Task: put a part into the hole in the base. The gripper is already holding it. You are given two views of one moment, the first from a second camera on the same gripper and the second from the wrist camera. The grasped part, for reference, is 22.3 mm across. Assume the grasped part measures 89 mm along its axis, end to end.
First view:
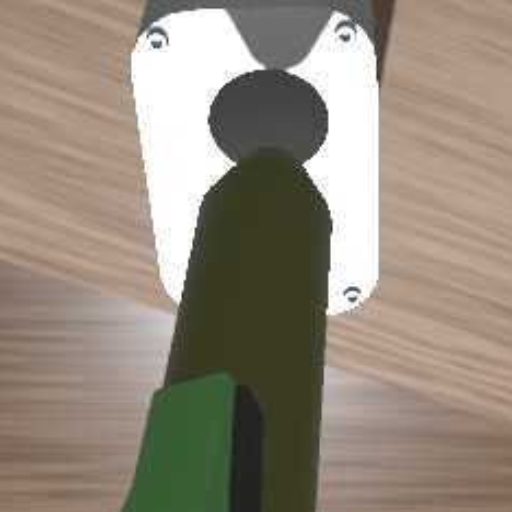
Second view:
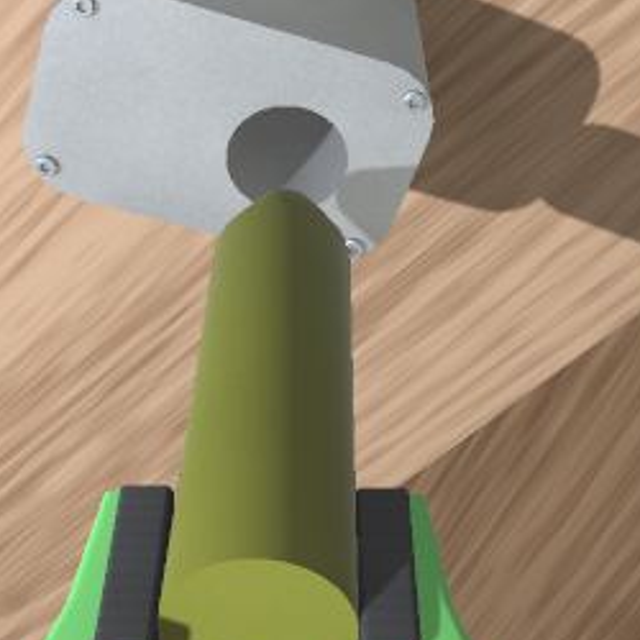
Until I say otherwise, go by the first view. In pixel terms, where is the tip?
(271, 175)

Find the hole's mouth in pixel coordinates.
(268, 122)

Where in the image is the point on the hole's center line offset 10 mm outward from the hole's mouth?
(266, 151)

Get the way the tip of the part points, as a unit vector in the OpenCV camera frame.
[0.06, -0.60, 0.80]

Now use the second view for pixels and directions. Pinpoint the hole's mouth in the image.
(287, 160)

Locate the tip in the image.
(284, 219)

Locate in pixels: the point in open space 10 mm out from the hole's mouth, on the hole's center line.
(285, 188)

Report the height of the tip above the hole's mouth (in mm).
18 mm

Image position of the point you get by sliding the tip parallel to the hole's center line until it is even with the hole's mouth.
(287, 165)

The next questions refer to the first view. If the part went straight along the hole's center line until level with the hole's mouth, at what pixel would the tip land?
(274, 120)

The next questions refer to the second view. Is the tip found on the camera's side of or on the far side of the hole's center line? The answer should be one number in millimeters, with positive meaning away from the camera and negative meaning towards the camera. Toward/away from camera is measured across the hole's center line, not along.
1

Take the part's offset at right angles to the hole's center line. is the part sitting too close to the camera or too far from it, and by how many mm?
too far from the camera, 1 mm

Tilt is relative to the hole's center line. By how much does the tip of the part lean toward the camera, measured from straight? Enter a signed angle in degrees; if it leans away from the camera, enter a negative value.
-3°

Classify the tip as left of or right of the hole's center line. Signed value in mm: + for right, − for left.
0

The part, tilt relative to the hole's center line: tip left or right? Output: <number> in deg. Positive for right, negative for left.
1

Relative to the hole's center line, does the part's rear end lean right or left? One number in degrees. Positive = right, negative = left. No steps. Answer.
-1

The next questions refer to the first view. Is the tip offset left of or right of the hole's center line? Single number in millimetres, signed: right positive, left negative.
1

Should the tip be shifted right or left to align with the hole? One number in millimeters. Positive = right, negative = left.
-1
